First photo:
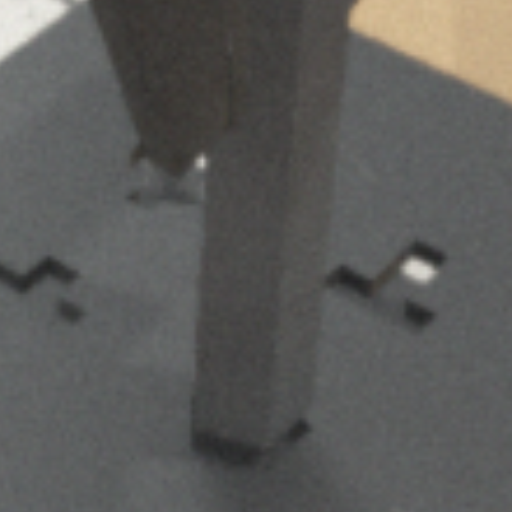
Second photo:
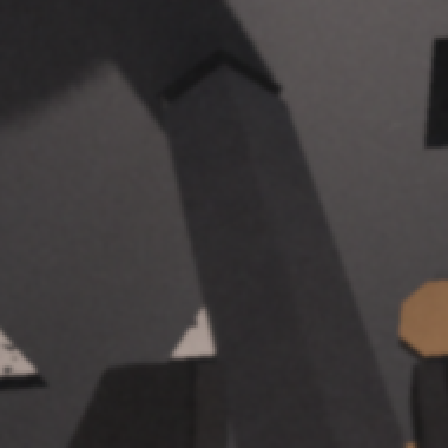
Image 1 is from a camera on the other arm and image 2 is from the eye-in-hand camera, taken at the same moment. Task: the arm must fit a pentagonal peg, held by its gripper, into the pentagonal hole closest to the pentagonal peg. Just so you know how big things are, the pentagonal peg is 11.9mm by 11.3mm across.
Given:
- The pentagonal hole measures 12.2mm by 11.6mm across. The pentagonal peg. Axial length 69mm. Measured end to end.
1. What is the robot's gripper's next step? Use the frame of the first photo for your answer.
It's lined up and straight, so push it straight in.
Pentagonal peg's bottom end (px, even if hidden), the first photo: (245, 408)
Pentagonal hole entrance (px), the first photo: (245, 424)
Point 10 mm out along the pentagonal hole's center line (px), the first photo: (250, 350)
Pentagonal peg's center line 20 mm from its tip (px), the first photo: (257, 252)
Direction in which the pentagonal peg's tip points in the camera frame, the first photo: [0.00, 0.75, 0.66]
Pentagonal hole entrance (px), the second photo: (220, 109)
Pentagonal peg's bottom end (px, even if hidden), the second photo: (222, 121)
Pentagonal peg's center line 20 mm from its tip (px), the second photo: (255, 235)
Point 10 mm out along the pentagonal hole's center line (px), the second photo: (234, 162)
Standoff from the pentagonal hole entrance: 0.23 cm
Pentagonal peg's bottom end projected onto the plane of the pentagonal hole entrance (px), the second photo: (219, 109)
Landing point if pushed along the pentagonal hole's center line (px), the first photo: (244, 424)

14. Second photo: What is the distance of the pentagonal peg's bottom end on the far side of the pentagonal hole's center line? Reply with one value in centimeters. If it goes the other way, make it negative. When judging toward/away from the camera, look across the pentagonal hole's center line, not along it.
0.00
